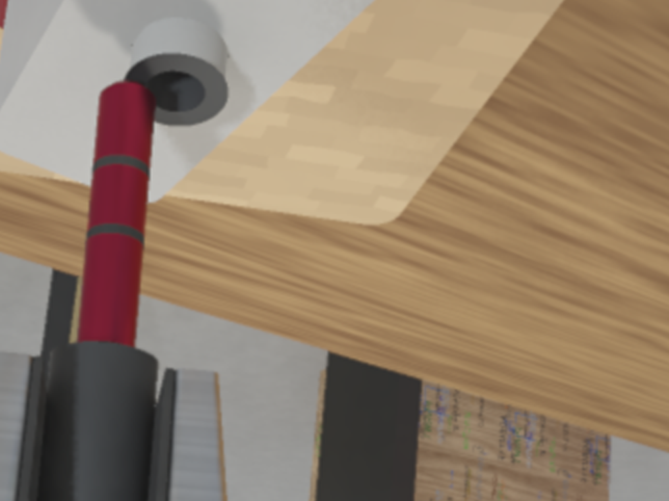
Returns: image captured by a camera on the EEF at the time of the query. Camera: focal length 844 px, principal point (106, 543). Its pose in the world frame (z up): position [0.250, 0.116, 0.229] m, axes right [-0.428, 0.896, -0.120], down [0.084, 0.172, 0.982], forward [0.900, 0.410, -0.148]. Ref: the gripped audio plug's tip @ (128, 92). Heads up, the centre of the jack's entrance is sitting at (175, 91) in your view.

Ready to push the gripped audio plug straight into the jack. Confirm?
No. Swing the gripped audio plug's back end 2° left and 3° toward the camera, pivoting on its tip. Move the gripped audio plug 5.1 mm right. Then push it straight in.
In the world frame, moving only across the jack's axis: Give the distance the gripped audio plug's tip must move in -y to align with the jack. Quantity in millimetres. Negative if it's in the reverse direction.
-4.7
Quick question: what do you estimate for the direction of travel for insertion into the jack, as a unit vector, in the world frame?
[0.00, 0.00, -1.00]
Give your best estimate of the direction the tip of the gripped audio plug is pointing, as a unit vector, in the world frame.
[-0.04, -0.06, -1.00]
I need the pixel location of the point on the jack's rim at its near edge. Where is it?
(178, 70)
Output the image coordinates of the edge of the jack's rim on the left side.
(145, 87)
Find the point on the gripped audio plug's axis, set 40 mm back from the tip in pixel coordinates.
(96, 452)
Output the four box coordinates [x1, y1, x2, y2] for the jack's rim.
[145, 70, 205, 111]
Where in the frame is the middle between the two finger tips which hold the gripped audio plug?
(101, 396)
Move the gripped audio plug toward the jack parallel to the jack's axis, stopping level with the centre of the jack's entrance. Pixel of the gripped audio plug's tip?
(129, 84)
